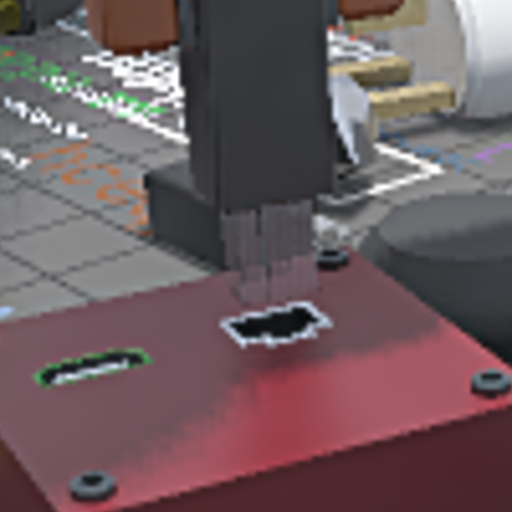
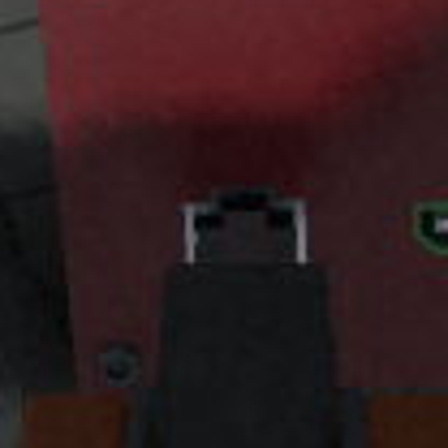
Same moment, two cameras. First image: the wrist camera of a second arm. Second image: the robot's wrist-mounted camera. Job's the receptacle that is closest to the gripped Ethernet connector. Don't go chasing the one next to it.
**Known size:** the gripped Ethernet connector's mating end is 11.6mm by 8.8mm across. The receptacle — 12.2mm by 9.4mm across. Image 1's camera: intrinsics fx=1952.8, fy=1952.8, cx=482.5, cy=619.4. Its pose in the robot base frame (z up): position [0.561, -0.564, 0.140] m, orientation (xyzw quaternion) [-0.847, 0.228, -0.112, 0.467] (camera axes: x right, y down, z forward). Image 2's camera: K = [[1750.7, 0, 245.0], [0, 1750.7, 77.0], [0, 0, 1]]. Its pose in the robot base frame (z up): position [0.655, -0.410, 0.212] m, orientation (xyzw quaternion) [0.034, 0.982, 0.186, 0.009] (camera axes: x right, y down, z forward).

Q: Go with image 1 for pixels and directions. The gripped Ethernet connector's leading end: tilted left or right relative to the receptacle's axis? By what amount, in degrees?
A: 0 deg
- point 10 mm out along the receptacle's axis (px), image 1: (269, 259)
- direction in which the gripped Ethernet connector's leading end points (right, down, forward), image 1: [0.03, 0.84, 0.54]
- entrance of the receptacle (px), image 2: (245, 237)
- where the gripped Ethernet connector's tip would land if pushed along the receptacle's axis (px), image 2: (245, 230)

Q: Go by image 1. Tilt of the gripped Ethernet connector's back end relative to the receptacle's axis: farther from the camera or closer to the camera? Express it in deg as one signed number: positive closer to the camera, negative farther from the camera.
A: 0
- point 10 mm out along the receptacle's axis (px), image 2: (245, 276)
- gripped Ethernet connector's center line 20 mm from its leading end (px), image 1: (261, 156)
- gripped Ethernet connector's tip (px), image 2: (245, 252)
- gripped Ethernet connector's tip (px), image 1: (274, 289)
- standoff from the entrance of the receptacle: 5.7 mm
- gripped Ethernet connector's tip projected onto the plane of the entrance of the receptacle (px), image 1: (277, 325)

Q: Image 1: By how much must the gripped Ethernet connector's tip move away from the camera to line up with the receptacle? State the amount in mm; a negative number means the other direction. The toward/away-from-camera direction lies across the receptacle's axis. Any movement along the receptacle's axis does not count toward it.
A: +0.9

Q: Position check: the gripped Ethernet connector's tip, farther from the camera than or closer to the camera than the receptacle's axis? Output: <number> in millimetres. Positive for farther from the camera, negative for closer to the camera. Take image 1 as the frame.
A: -0.9
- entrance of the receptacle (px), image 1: (275, 323)

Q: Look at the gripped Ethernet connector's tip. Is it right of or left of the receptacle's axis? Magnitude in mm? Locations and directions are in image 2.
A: 0.0 mm
